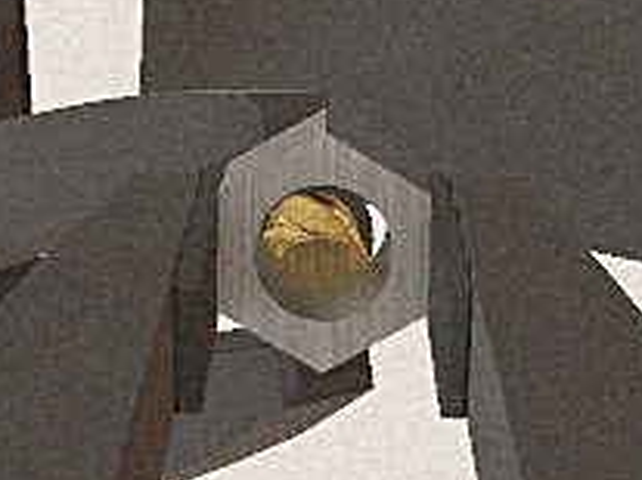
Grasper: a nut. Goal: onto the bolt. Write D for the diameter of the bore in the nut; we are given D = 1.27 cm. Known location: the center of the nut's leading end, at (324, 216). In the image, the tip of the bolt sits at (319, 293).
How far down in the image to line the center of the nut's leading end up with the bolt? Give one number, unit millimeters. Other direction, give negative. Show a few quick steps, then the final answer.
Leading end at (324, 216), bolt at (319, 293)
Gap along the axis ≈ 1.4 mm
Pushed straight on, it lands at (323, 213)
Its miss has a component of 79.2 px up in the image
Scale that way ≈ 10.04 px/mm
Offset = 79.2 / 10.04 = 7.9 mm
Answer: 7.9
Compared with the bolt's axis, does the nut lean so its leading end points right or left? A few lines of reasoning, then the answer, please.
Leading end at (324, 216)
10 mm back along its center line: (323, 252)
If it were straight, that would be at (329, 240)
The difference has a component of 6.2 px left
At about 10.97 px/mm, that's 6.2 / 10.97 = 0.6 mm
Its back end leans asin(0.6 / 10) = 3° that way, so its leading end points right
Answer: Right
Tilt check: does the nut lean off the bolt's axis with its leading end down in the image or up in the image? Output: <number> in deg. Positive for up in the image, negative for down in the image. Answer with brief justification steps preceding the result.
Leading end at (324, 216)
10 mm back along its center line: (323, 252)
If it were straight, that would be at (329, 240)
The difference has a component of 12.6 px down in the image
At about 11.17 px/mm, that's 12.6 / 11.17 = 1.1 mm
Its back end leans asin(1.1 / 10) = 6° that way, so its leading end points up in the image
Answer: 6
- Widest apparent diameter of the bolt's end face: 116 px
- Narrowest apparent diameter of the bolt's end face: 112 px
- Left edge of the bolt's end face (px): (262, 293)
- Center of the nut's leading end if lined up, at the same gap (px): (320, 296)
